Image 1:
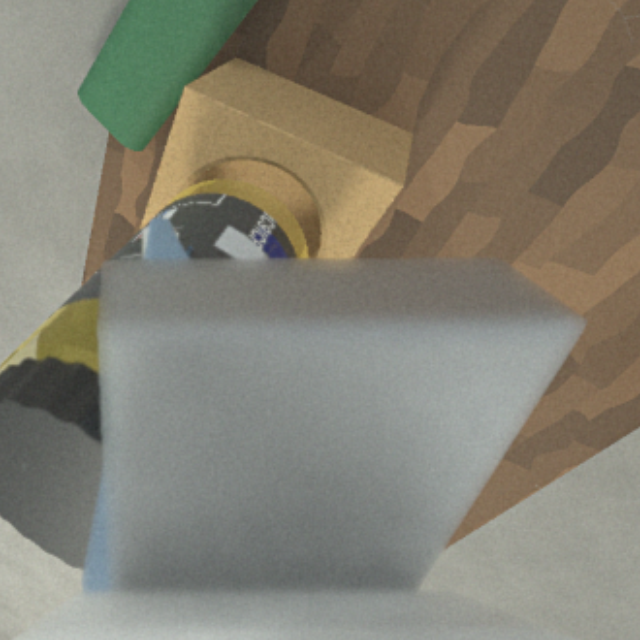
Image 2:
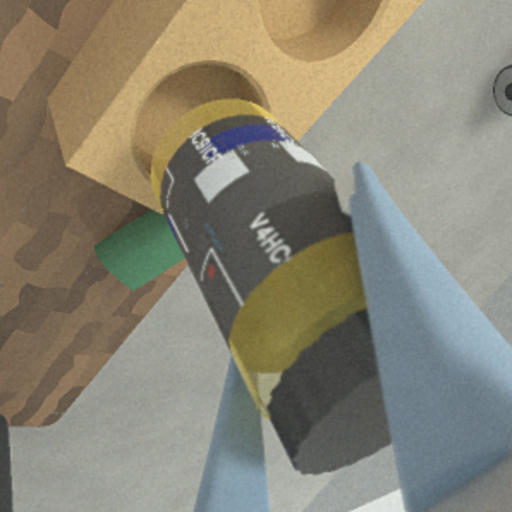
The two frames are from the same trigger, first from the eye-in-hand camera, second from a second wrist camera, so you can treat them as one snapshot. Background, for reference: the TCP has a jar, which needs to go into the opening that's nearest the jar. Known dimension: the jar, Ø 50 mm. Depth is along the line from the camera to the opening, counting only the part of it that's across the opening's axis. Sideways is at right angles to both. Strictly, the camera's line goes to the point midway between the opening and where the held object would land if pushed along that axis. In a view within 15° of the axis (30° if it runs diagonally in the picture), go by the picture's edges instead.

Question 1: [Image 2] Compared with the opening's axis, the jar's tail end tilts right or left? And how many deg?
0 deg
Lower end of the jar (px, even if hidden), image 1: x=227, y=254
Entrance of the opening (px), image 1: x=242, y=237
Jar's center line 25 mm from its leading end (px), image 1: x=201, y=293
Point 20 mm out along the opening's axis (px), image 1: x=224, y=263
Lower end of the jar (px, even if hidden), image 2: x=219, y=165
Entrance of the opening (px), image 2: x=205, y=136
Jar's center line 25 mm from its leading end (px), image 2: x=247, y=205
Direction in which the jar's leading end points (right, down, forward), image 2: [-0.43, -0.65, 0.63]
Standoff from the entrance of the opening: 18 mm
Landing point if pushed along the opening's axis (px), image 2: x=202, y=141
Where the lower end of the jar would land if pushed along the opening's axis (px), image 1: x=243, y=232
